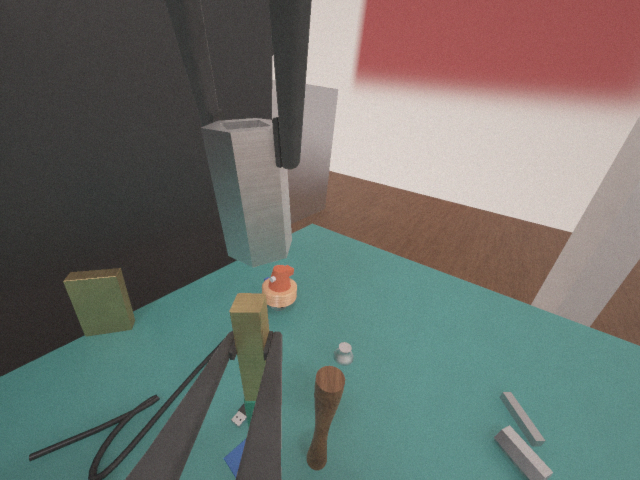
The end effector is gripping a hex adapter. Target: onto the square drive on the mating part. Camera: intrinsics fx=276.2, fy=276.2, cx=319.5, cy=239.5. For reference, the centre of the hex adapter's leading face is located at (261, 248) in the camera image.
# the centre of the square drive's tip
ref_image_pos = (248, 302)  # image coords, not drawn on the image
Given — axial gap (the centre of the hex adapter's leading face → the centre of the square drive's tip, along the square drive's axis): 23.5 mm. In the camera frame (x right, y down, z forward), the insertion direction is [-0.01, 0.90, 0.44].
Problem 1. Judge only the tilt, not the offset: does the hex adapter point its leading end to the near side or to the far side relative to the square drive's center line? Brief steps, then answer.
Leading end at (261, 248)
30 mm back along its center line: (251, 175)
If it were straight, that would be at (254, 172)
The difference has a component of 1.9 px to the near side
At about 0.63 px/mm, that's 1.9 / 0.63 = 3.0 mm
Its tail end leans asin(3.0 / 30) = 6° that way, so its leading end points to the far side
Answer: far side
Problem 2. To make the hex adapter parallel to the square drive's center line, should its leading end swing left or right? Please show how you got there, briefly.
Leading end at (261, 248)
30 mm back along its center line: (251, 175)
If it were straight, that would be at (254, 172)
The difference has a component of 3.2 px left
At about 2.94 px/mm, that's 3.2 / 2.94 = 1.1 mm
Its tail end leans asin(1.1 / 30) = 2° that way, so its leading end points right
Answer: left
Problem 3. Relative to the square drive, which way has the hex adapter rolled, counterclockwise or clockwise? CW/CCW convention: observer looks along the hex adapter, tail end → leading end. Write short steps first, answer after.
Across its leading end, its midline runs from (230, 255) to (290, 240)
Matched to the square drive, that would run from (231, 247) to (292, 248)
So it's rolled about 27° counterclockwise
Answer: counterclockwise
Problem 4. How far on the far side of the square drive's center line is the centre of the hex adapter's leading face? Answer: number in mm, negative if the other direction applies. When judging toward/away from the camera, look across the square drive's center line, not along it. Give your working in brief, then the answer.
Leading end at (261, 248), square drive at (248, 302)
Gap along the axis ≈ 23.5 mm
Pushed straight on, it lands at (266, 295)
Its miss has a component of 3.7 px to the far side
Scale that way ≈ 1.42 px/mm
Offset = 3.7 / 1.42 = 2.6 mm
Answer: 2.6
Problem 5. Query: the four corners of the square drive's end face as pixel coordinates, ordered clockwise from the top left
(237, 293), (266, 293), (260, 312), (228, 312)
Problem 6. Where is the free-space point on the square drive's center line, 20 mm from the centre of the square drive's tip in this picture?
(242, 261)
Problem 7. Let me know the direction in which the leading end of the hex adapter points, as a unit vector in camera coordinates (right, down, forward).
[0.00, 0.85, 0.53]
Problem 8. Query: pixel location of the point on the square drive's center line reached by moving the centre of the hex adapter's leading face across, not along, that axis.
(241, 253)
